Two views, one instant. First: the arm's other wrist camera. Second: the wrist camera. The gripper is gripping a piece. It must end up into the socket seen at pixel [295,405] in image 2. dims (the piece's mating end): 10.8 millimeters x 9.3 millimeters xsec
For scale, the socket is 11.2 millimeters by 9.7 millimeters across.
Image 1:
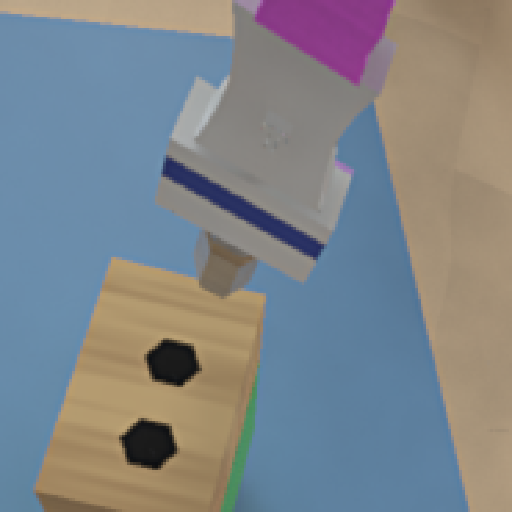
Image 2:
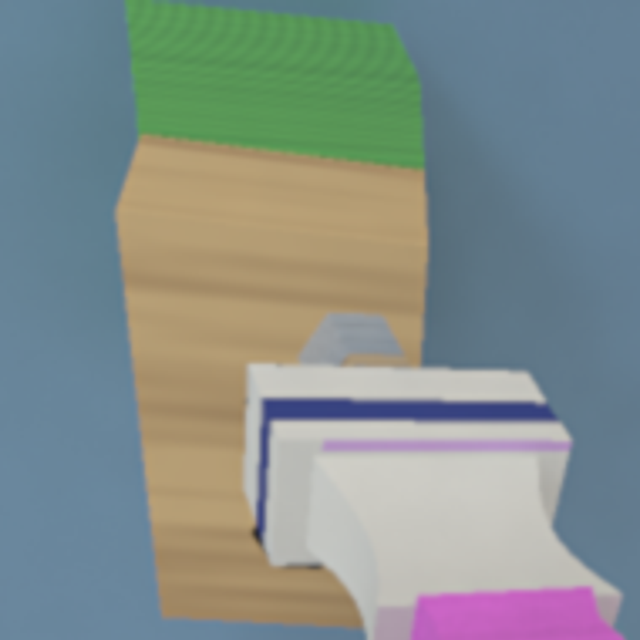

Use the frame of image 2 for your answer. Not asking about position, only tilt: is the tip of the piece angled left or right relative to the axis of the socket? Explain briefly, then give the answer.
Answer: Tip at (346, 349)
30 mm back along its center line: (432, 521)
If it were straight, that would be at (339, 523)
The difference has a component of 93.1 px right
At about 11.82 px/mm, that's 93.1 / 11.82 = 7.9 mm
Its tail end leans asin(7.9 / 30) = 15° that way, so its tip points left
=> left
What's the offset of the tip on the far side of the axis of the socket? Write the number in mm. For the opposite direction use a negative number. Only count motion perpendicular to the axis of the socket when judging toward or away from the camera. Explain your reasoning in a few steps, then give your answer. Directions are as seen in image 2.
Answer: Image 2: tip at (346, 349), socket at (295, 405)
Image 1: tip at (217, 276), socket at (173, 362)
Let g be the gap along the axis, d the offset away from image 2's camera, and s the offset to the right in image 2
s ≈ 4.9 mm
In image 2 it looks -6.3 mm out along the axis: 0.51 g + 0.86 d - 0.03 s = -6.3
In image 1 it looks 14.0 mm out along the axis: 0.59 g - 0.75 d - 0.3 s = 14.0
Solving: g = 9.8 mm, d = -12.9 mm
=> -12.9
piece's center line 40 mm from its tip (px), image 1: (297, 75)
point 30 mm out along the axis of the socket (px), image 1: (162, 235)
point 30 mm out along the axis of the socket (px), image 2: (281, 569)
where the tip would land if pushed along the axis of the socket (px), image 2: (348, 303)
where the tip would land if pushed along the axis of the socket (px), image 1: (217, 314)
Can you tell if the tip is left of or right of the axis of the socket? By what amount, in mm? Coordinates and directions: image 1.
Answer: right, 8.8 mm
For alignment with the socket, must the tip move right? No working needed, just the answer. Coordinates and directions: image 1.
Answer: no
